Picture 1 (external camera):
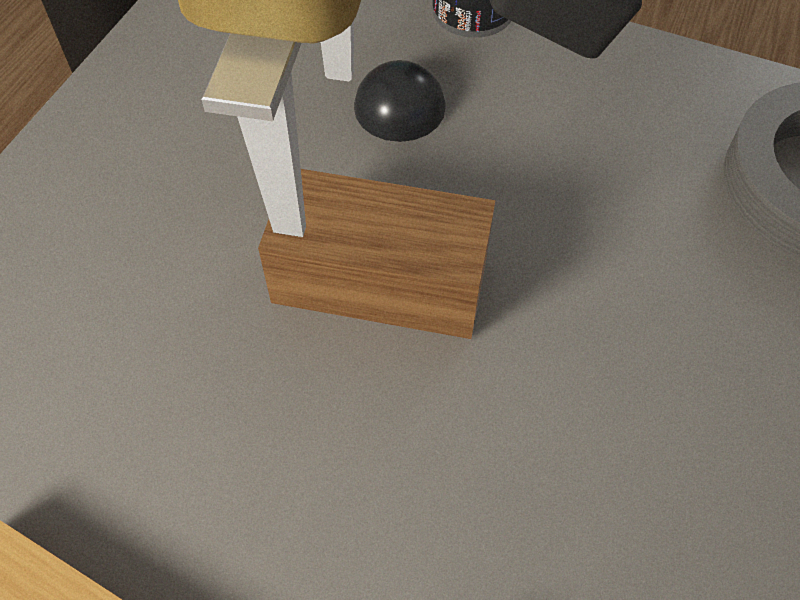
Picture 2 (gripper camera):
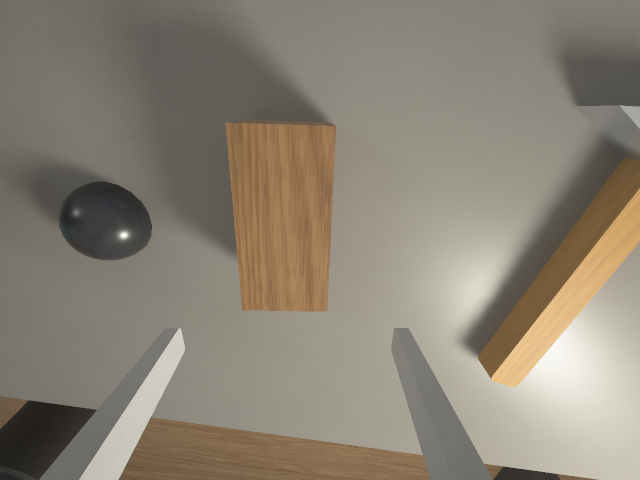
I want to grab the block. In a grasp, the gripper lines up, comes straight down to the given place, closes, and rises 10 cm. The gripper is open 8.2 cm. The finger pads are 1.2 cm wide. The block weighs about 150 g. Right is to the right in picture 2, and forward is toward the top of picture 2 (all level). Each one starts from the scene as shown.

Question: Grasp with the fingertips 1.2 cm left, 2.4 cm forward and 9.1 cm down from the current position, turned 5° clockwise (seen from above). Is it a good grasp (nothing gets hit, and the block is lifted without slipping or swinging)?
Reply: Yes.

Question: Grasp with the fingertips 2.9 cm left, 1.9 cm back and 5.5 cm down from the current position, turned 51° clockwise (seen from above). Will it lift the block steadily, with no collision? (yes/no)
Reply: no

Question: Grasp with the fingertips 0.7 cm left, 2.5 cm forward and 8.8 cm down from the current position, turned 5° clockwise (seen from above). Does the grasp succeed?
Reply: Yes.

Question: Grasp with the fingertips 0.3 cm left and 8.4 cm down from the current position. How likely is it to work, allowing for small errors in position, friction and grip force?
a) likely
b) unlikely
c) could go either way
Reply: a

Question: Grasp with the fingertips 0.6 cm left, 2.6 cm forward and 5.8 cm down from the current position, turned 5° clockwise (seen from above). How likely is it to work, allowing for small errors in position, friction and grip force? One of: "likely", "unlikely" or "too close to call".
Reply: likely

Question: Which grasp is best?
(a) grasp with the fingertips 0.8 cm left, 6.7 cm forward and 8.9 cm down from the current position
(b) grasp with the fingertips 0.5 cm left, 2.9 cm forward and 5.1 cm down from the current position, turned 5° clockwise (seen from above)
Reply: (a)

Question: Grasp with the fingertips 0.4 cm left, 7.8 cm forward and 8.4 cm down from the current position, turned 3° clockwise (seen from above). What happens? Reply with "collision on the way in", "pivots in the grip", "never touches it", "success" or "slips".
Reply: success
